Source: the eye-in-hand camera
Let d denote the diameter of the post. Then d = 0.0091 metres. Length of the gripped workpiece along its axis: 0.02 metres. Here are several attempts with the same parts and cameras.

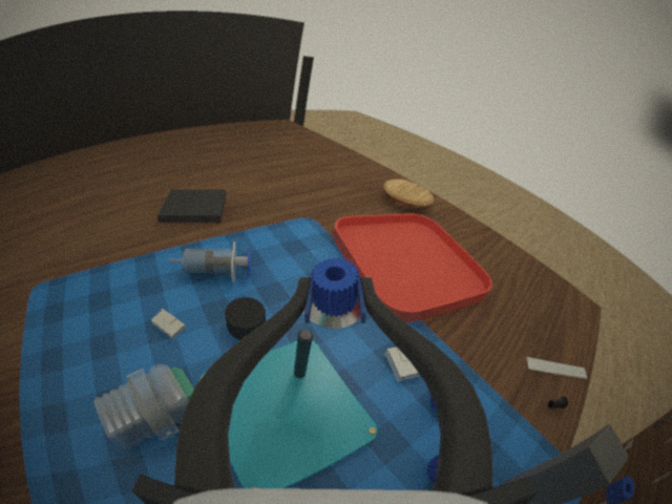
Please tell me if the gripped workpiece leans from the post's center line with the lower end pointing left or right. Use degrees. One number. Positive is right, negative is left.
+9

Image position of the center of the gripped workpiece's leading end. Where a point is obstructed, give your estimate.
[335, 299]

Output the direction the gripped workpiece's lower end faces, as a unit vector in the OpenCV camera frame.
[0.00, 0.78, 0.63]

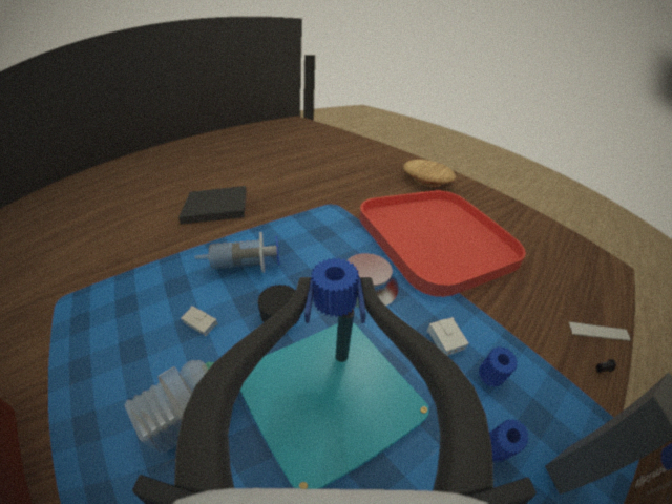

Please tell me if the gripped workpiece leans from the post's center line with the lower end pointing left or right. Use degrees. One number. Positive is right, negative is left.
+2

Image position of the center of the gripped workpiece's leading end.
[335, 299]

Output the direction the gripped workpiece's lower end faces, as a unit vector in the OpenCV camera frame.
[0.00, 0.78, 0.63]

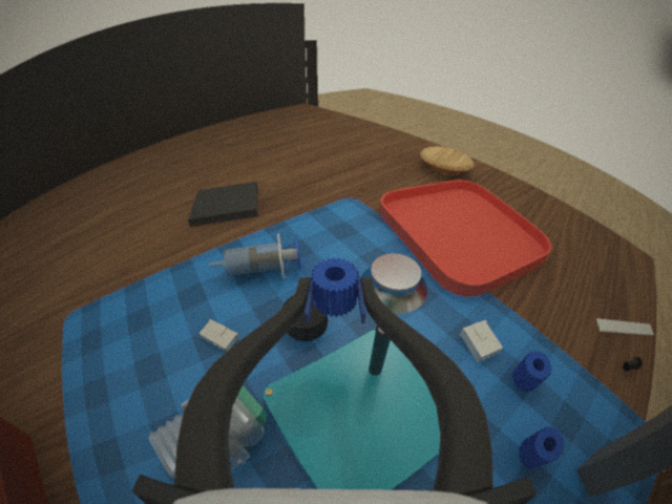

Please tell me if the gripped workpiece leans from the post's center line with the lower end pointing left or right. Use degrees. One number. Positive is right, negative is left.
0

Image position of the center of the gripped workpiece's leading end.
[335, 299]

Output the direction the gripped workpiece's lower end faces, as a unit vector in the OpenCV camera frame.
[0.00, 0.78, 0.63]

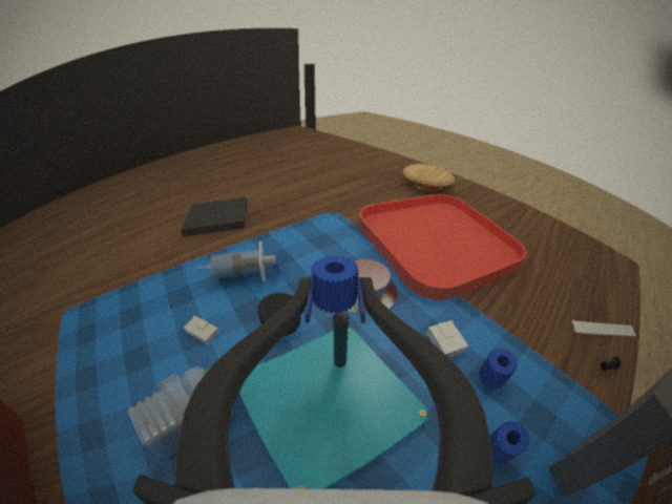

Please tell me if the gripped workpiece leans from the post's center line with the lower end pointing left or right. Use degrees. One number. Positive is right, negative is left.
0

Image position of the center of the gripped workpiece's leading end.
[334, 298]

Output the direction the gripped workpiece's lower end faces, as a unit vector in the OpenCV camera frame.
[-0.01, 0.87, 0.49]

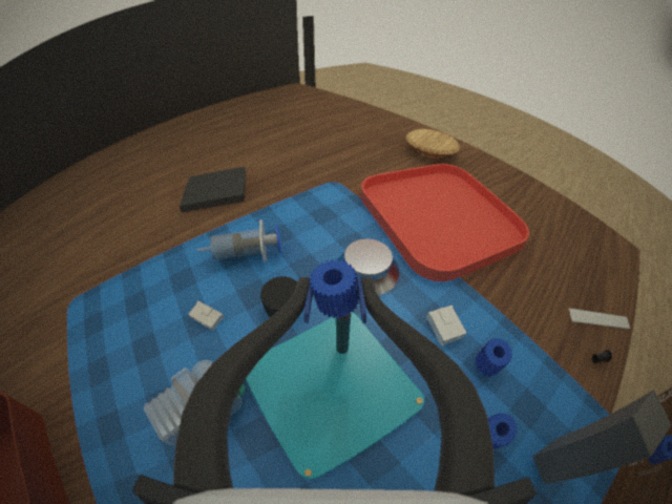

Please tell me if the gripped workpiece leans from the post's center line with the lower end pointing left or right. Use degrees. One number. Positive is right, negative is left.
+7

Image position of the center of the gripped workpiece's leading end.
[337, 300]

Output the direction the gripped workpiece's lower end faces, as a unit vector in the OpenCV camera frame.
[0.12, 0.72, 0.69]

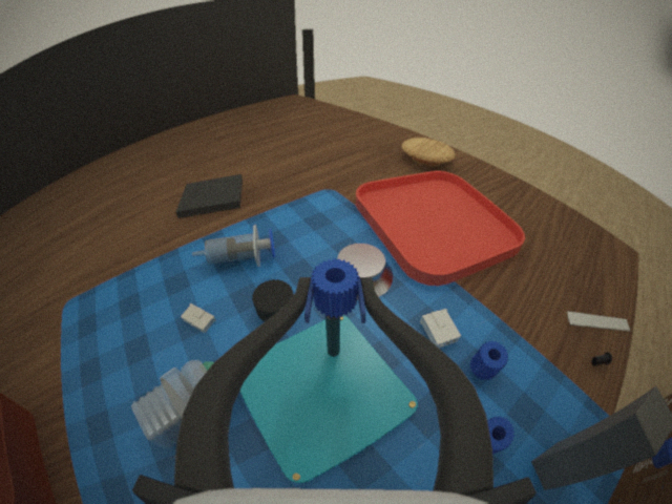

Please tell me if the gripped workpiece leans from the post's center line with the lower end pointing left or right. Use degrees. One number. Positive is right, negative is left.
0

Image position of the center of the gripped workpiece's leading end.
[335, 300]

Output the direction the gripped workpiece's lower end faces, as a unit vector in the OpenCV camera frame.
[0.00, 0.75, 0.66]

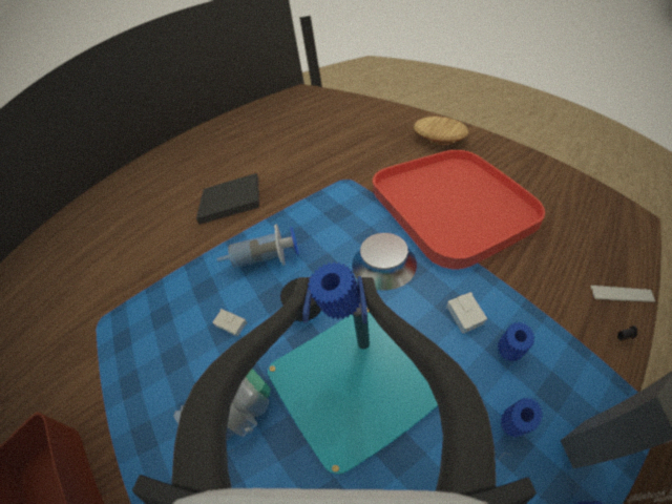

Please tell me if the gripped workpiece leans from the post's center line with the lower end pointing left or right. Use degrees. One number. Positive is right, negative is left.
+9

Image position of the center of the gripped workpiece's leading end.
[341, 300]

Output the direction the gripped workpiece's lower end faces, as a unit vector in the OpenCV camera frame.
[0.27, 0.61, 0.74]

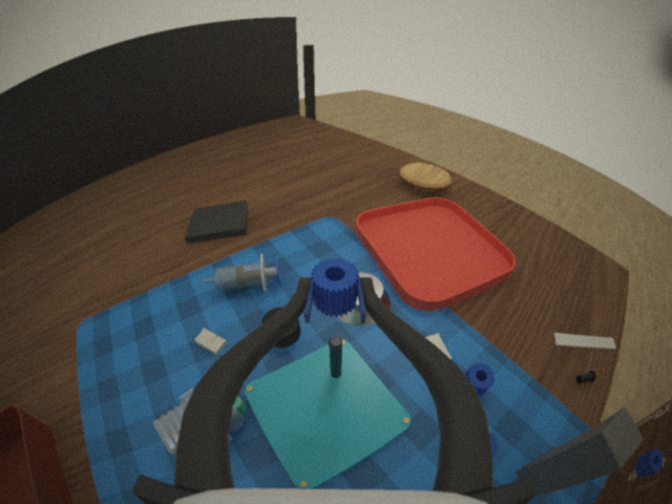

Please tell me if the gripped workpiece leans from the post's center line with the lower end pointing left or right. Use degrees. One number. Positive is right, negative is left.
0

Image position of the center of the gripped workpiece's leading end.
[335, 299]

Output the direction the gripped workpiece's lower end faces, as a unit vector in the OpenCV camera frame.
[0.00, 0.78, 0.63]
